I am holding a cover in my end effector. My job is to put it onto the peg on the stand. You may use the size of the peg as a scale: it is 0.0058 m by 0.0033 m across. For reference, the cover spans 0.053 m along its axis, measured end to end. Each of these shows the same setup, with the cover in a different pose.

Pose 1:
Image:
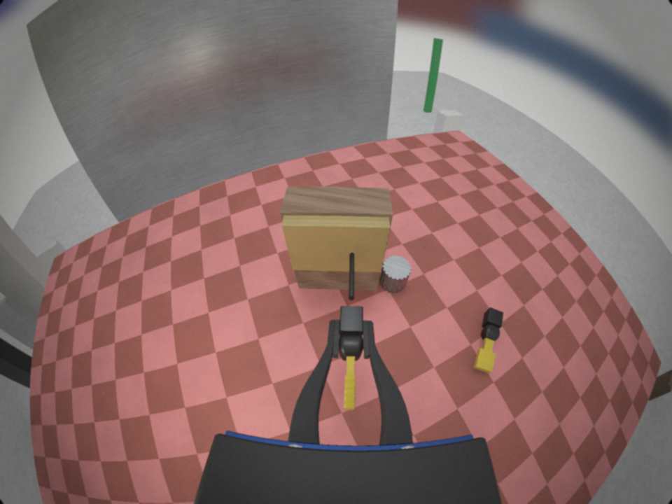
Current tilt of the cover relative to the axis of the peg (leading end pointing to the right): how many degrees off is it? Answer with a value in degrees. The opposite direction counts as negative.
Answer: 0

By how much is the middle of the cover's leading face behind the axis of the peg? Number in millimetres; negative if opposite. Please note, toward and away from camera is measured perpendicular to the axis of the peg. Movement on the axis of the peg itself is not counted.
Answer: 0.0

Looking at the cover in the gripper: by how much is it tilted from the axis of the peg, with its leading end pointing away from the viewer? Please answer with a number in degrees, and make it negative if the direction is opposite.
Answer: 0

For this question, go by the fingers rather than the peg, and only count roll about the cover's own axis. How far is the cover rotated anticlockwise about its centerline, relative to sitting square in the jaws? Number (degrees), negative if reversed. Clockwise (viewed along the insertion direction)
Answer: 0

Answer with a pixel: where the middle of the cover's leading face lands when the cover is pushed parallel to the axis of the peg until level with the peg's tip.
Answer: x=351, y=298

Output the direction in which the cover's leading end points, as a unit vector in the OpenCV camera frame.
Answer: [0.04, -0.79, 0.61]

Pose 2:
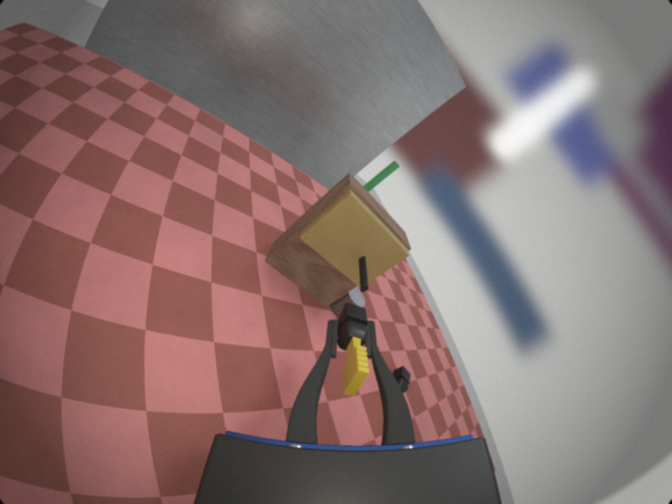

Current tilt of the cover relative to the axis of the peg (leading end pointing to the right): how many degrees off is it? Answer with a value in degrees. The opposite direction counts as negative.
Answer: -2

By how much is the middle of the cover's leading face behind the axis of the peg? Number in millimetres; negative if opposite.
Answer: 4.2

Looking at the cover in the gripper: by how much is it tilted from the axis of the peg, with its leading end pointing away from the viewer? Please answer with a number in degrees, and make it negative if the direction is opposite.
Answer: 18

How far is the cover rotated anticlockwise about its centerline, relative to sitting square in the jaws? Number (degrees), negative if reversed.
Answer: -20

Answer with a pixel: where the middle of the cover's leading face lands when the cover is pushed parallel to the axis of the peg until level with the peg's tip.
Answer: x=350, y=295

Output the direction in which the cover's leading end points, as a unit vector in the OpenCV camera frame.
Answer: [0.01, -0.29, 0.96]

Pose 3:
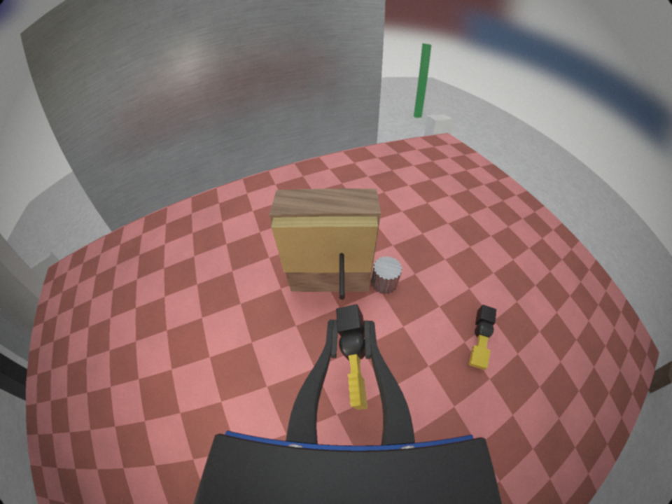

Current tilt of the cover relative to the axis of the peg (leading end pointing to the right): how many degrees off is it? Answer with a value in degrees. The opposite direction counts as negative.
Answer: -4

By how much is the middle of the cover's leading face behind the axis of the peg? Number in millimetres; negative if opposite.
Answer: 0.3

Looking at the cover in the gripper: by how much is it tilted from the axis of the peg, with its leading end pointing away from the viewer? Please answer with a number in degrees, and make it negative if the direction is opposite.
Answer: 3

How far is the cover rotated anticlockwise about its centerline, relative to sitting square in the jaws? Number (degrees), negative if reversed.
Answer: 17

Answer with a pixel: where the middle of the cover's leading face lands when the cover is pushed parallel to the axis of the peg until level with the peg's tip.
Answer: x=349, y=297

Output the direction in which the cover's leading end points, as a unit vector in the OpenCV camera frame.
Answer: [-0.06, -0.73, 0.68]
